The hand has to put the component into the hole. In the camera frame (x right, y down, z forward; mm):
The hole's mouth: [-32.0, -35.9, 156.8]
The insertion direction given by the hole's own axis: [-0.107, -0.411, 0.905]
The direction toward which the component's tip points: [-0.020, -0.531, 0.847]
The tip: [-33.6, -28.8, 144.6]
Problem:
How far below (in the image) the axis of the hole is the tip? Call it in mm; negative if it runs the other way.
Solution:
+1.4
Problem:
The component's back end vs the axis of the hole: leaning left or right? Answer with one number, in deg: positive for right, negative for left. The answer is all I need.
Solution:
-5
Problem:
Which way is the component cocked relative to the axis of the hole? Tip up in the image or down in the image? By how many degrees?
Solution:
up, 8 degrees
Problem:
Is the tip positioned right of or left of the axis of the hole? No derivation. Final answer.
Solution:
left
